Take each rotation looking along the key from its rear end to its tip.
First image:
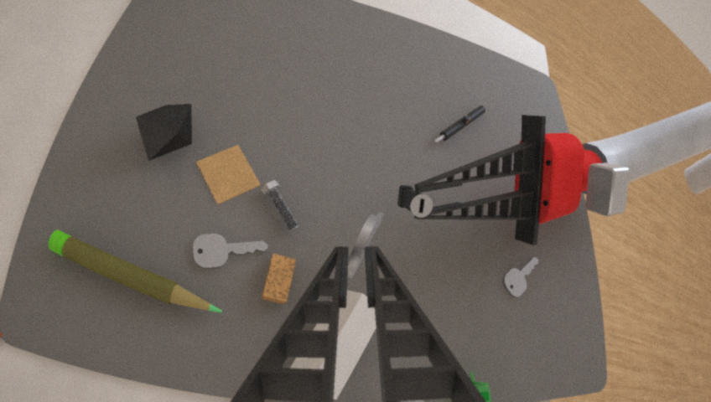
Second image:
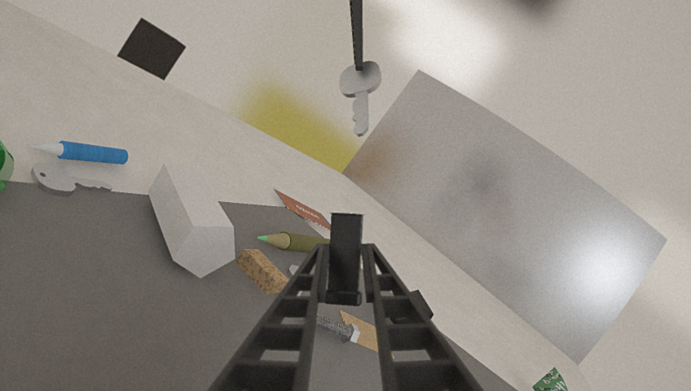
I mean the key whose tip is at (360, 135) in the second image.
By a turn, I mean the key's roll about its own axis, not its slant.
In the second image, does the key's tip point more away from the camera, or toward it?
Toward
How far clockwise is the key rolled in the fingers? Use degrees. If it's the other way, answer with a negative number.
22
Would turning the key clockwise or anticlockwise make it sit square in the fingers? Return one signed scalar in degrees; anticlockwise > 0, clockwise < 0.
22
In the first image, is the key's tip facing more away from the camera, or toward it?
Away
